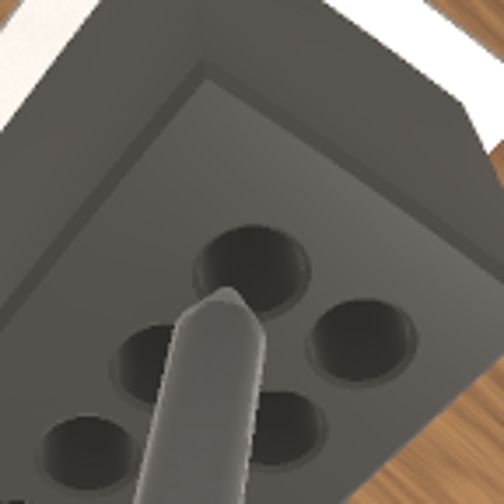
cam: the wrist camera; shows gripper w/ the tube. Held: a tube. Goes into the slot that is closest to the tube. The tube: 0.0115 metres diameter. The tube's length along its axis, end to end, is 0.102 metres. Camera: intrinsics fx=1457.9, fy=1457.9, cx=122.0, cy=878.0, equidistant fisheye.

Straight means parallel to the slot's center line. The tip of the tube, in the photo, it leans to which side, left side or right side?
right
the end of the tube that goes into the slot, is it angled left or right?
right
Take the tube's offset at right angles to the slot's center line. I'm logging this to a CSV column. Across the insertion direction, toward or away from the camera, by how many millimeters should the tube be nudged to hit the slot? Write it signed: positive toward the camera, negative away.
3
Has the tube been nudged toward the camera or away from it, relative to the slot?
Away from it
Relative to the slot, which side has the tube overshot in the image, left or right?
Left
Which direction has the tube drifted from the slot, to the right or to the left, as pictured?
It has drifted to the left.
